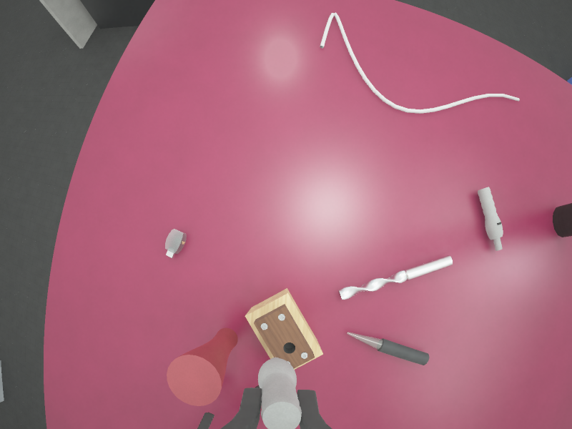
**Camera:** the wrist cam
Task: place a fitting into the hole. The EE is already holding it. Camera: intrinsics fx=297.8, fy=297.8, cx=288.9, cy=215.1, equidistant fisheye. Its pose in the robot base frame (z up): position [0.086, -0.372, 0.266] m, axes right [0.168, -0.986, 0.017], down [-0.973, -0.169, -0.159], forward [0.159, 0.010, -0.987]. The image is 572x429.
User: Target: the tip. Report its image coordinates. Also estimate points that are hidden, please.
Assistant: (275, 363)
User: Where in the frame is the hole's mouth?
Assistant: (289, 348)
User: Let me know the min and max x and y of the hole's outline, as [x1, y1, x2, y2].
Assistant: [283, 342, 295, 353]
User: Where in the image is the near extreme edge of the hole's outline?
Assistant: (289, 342)
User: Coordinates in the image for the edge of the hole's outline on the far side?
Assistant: (289, 353)
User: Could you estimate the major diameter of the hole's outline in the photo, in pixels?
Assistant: 12 px
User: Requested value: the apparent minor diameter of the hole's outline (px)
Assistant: 11 px
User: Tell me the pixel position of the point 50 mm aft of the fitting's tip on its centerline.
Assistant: (279, 399)
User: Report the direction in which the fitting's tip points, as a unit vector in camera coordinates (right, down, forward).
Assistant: [-0.08, 0.18, 0.98]
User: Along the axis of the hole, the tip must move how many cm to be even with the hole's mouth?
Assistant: Can't tell exactly at this size: about 2.90 to 5.20 cm. A closer look would settle it.
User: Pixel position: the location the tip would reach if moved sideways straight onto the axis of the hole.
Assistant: (290, 366)
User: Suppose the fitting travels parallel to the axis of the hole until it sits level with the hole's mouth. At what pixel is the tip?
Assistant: (277, 345)
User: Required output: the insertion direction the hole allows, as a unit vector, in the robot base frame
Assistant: [0.00, 0.00, -1.00]
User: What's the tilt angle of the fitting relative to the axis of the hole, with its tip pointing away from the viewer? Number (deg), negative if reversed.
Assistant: 1
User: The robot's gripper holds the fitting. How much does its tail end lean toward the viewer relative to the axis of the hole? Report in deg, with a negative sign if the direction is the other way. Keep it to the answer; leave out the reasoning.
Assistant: 1
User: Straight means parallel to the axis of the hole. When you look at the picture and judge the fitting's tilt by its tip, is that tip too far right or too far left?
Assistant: The tip is too far left.
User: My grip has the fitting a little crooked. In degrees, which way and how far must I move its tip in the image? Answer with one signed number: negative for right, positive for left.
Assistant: -3°
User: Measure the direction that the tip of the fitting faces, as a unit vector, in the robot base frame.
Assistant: [-0.03, 0.06, -1.00]
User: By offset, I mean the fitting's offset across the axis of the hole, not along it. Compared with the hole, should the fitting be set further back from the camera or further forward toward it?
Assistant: Further back
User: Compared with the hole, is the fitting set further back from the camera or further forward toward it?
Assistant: Further forward
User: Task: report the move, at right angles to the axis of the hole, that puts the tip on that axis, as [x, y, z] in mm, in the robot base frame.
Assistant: [-0.3, -8.7, 0.0]
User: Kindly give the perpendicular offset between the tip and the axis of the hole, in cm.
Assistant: 0.87 cm
